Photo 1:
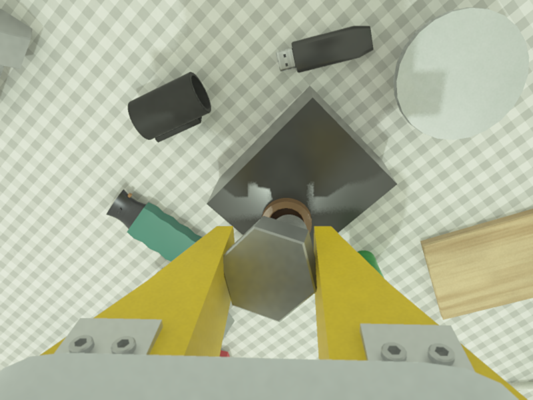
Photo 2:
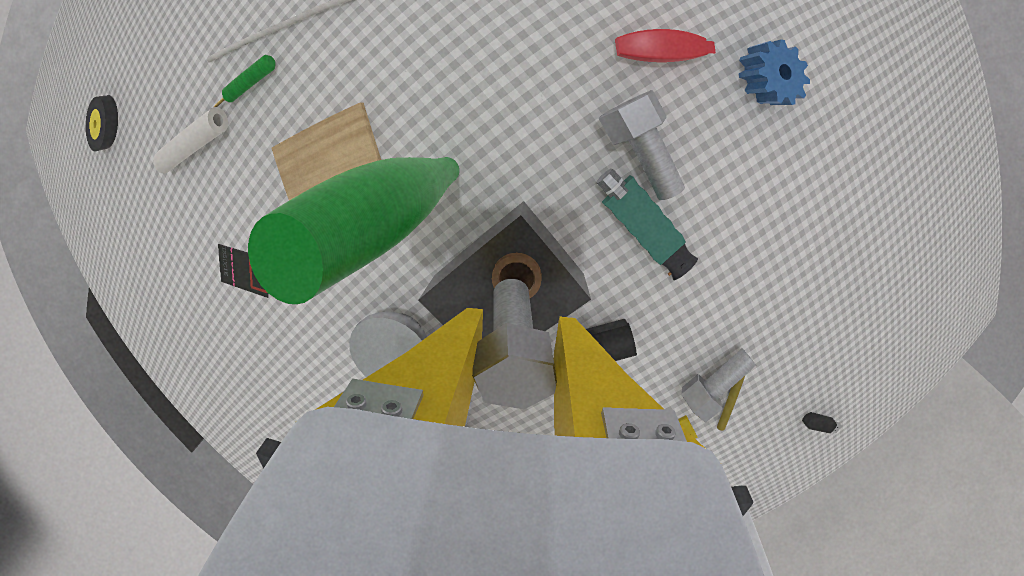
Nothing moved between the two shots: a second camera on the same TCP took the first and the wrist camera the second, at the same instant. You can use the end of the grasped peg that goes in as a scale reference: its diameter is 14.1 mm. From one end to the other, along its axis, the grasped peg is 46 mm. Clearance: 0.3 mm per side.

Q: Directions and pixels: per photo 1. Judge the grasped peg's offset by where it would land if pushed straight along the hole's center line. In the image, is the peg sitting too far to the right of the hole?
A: Yes

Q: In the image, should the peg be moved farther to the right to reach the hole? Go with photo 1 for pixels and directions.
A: No

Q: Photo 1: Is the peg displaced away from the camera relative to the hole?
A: No

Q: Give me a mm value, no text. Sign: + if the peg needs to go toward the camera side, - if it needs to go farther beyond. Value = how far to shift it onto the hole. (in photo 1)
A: -2.0

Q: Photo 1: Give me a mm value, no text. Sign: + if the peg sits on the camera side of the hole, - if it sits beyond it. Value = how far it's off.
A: 2.0

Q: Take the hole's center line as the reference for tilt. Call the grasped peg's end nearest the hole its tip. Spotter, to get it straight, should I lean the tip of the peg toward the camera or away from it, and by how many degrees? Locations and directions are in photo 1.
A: Toward the camera, 13°

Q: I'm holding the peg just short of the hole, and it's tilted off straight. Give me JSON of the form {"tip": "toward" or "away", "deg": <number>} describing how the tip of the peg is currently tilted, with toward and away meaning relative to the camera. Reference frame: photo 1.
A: {"tip": "away", "deg": 13}

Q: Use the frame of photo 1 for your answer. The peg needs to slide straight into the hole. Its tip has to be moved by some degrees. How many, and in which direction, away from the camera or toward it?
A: 13 degrees, toward the camera.

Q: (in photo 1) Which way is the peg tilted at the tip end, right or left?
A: Right

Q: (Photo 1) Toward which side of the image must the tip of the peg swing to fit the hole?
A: Left

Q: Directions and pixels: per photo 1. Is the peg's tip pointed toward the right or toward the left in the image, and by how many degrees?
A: Toward the right, 8°
